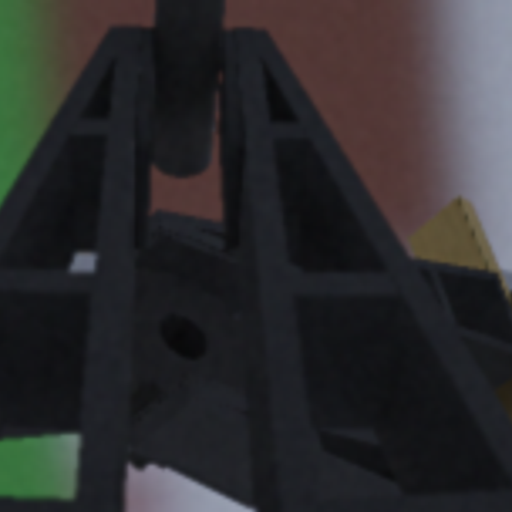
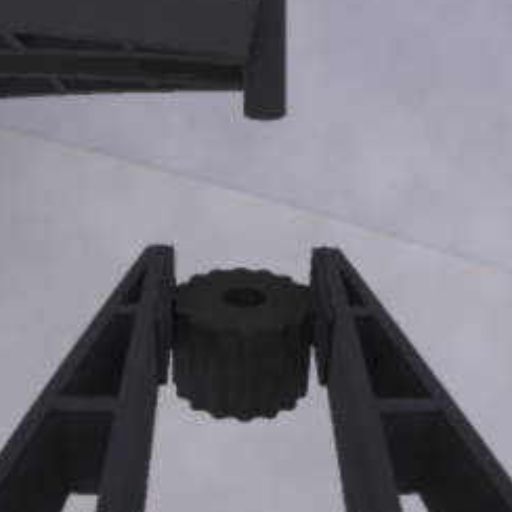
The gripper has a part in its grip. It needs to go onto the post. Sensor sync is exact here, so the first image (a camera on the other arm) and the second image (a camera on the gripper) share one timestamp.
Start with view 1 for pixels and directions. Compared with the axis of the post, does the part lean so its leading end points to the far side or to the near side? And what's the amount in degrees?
far side, 7°
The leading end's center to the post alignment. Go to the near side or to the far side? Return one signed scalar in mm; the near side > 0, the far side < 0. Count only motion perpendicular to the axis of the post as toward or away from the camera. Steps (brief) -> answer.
View 1: leading end at (183, 336), post at (180, 155)
View 2: leading end at (243, 297), post at (264, 114)
Let g be the gap along the axis, d the offset away from view 1's camera, and s the offset to the right in view 1
s ≈ 1.9 mm
In view 1 it looks 27.1 mm out along the axis: 0.72 g - 0.7 d + 0.01 s = 27.1
In view 2 it looks -3.5 mm across the axis (right is positive): 0.99 d - 0.14 s = -3.5
Solving: g = 34.4 mm, d = -3.3 mm
Final answer: -3.3
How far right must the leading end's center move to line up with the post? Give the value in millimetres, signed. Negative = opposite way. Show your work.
Leading end at (183, 336), post at (180, 155)
Gap along the axis ≈ 34.7 mm
Pushed straight on, it lands at (194, 174)
Its miss has a component of 14.9 px right
Scale that way ≈ 7.85 px/mm
Offset = 14.9 / 7.85 = 1.9 mm
Final answer: -1.9
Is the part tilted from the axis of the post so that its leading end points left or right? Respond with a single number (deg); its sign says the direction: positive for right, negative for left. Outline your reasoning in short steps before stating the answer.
Leading end at (183, 336)
10 mm back along its center line: (150, 372)
If it were straight, that would be at (181, 373)
The difference has a component of 30.8 px left
At about 6.41 px/mm, that's 30.8 / 6.41 = 4.8 mm
Its tail end leans asin(4.8 / 10) = 29° that way, so its leading end points right
Final answer: 29
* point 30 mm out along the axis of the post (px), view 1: (172, 299)
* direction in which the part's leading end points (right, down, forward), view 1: [0.55, -0.68, -0.48]
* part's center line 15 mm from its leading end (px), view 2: (241, 367)
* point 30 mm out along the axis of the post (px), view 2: (263, 272)
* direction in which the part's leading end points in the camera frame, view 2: [0.05, -0.89, -0.44]
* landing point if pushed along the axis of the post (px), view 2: (246, 111)
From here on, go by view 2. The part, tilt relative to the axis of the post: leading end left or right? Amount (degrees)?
right, 2°
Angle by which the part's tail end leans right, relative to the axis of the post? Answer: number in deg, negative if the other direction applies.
-2
